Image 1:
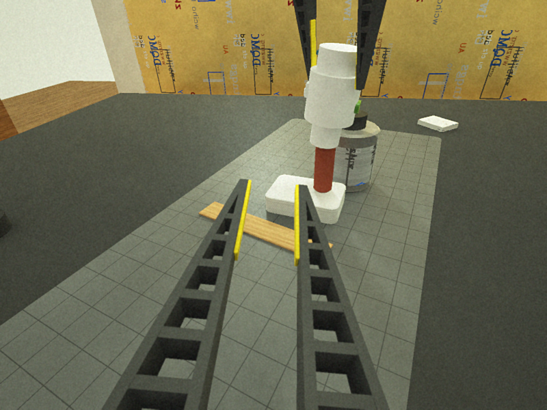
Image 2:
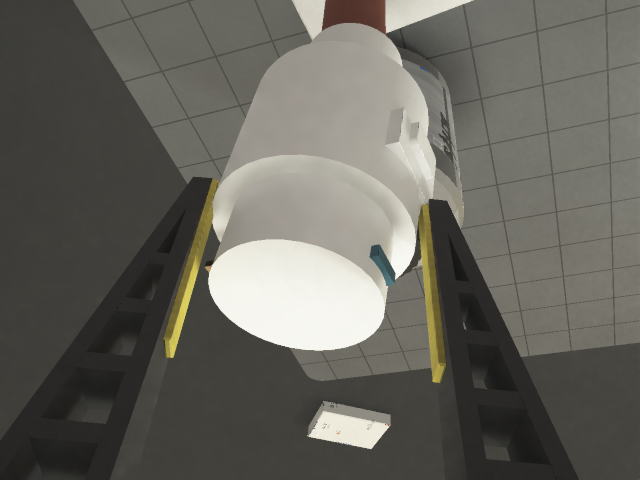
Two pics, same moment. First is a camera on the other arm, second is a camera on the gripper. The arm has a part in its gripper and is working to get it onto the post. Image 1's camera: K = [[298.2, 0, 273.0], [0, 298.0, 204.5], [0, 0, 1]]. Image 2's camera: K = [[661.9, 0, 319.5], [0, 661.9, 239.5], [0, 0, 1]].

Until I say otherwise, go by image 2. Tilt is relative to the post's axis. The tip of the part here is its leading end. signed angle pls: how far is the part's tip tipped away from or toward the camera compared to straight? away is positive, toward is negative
-2°
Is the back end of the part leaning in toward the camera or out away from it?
away
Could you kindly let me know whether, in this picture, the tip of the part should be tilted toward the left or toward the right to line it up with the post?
The tip should be tilted toward the left.
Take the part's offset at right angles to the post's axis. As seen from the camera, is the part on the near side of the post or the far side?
near
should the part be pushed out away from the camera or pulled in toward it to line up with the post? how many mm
pushed out away from the camera, 2.1 mm
